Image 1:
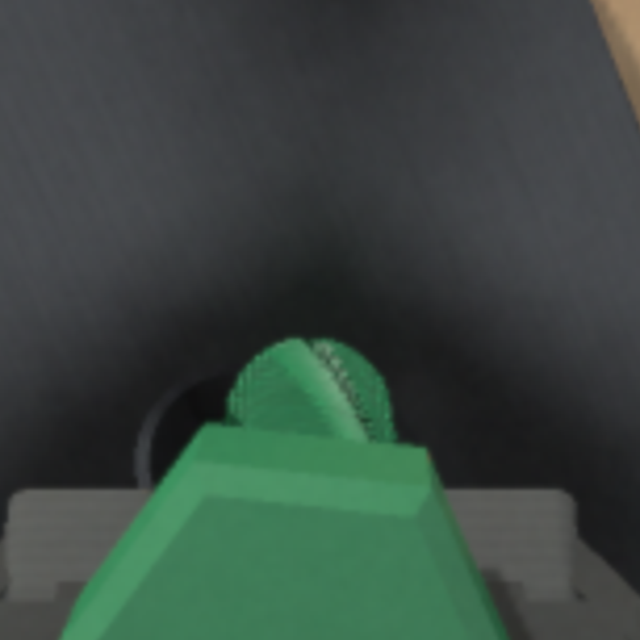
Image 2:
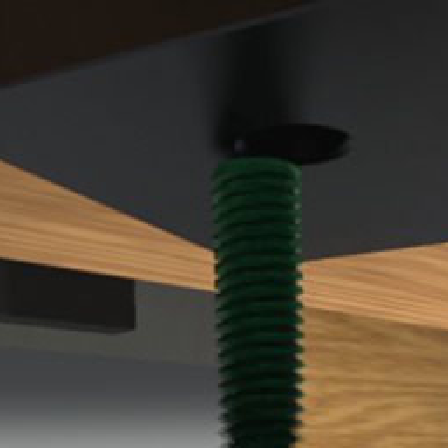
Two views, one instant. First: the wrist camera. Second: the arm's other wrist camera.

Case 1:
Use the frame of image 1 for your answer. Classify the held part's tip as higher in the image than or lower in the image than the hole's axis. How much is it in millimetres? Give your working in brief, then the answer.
Tip at (309, 416), hole at (238, 465)
Gap along the axis ≈ 1.6 mm
Pushed straight in, it lands at (310, 412)
Its miss has a component of 52.7 px toward the top of the picture
Scale that way ≈ 13.51 px/mm
Offset = 52.7 / 13.51 = 3.9 mm
Final answer: Higher, 3.9 mm

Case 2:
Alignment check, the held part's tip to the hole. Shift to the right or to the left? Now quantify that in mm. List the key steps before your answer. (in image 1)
Tip at (309, 416), hole at (238, 465)
Gap along the axis ≈ 1.6 mm
Pushed straight in, it lands at (310, 412)
Its miss has a component of 71.9 px to the right
Scale that way ≈ 13.77 px/mm
Offset = 71.9 / 13.77 = 5.2 mm
Final answer: Left, 5.2 mm
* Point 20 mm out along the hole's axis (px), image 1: (225, 530)
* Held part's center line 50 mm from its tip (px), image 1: (296, 604)
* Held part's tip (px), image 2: (255, 170)
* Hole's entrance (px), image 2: (295, 146)
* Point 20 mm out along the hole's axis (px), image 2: (298, 306)
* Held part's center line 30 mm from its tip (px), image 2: (261, 402)
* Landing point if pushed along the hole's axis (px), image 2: (255, 158)
